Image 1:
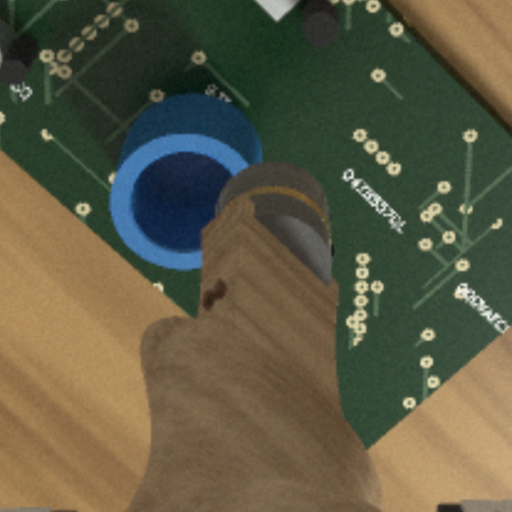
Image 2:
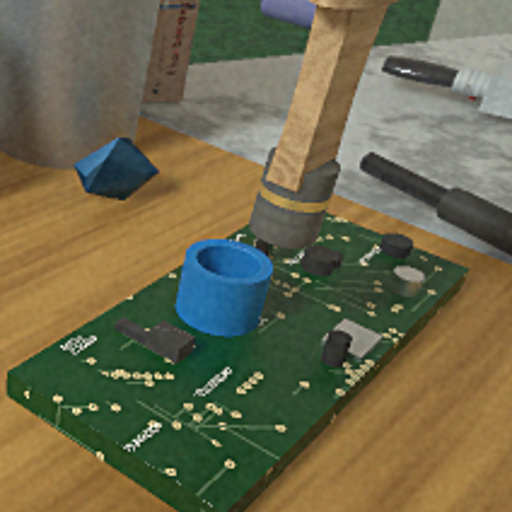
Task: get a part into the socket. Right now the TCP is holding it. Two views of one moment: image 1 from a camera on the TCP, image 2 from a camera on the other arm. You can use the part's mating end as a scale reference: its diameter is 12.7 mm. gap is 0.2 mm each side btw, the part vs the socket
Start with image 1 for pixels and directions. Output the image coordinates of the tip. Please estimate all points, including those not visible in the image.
[272, 212]
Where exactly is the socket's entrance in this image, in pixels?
[185, 202]
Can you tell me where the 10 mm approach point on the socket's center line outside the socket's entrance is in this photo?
[178, 241]
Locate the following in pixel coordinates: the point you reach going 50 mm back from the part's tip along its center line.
[262, 473]
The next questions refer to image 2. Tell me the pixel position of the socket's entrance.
[228, 260]
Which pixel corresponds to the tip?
[281, 232]
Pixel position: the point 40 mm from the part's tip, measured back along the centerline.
[349, 18]
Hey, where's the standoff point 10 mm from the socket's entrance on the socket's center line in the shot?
[238, 218]
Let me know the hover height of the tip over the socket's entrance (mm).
12.9 mm
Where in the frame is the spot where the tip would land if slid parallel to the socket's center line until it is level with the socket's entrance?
[266, 289]
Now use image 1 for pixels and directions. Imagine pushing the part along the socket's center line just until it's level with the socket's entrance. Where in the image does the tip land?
[274, 164]
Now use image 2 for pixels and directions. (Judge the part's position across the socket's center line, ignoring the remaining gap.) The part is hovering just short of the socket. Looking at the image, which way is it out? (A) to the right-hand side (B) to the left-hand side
A
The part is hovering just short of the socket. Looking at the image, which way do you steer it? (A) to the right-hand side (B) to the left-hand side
B
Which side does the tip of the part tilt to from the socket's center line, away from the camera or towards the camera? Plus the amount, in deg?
towards, 1°
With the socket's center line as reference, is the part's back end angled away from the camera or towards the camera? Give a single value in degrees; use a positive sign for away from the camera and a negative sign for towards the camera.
1
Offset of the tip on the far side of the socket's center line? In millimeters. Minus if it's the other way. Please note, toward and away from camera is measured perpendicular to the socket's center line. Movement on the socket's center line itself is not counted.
-8.0
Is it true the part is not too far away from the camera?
Yes
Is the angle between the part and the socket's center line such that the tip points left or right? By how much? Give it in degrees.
left, 2°
